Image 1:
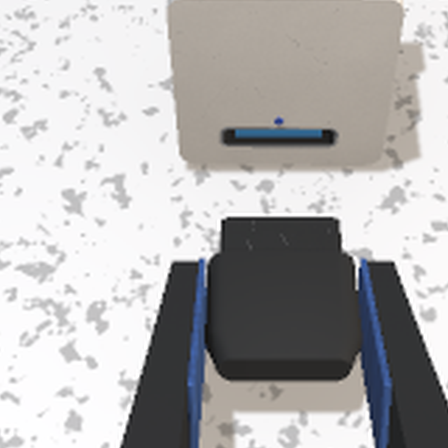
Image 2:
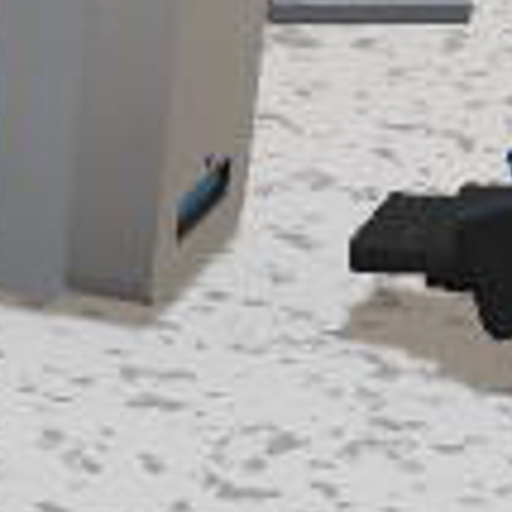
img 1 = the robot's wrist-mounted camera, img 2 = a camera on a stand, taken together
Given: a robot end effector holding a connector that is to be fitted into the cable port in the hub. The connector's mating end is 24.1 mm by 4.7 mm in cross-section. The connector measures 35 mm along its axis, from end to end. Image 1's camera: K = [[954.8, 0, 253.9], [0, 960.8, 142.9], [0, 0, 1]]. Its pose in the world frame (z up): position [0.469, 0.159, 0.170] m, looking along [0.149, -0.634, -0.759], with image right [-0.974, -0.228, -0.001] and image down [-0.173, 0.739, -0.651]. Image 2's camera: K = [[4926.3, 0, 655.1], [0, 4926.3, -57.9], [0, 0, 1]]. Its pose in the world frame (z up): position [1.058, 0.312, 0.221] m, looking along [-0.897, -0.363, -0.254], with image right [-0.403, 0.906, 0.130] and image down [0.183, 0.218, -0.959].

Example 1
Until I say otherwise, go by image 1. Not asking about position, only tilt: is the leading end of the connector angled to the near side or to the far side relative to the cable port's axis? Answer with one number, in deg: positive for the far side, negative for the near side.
+8
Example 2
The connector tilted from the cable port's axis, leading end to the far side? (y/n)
yes
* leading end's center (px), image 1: (280, 224)
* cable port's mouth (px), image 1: (278, 137)
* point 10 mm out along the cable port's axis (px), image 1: (279, 173)
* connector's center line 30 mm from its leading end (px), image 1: (283, 346)
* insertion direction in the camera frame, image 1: [0.01, -0.76, 0.65]
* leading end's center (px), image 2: (370, 231)
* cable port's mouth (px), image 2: (203, 199)
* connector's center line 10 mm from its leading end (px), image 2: (443, 235)
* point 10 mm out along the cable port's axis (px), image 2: (275, 212)
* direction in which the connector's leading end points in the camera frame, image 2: [-0.98, -0.04, 0.18]
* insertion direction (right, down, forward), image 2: [-0.97, -0.17, 0.16]
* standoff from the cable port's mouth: 23.2 mm
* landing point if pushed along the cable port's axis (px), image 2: (203, 199)
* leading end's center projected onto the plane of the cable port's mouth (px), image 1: (279, 137)
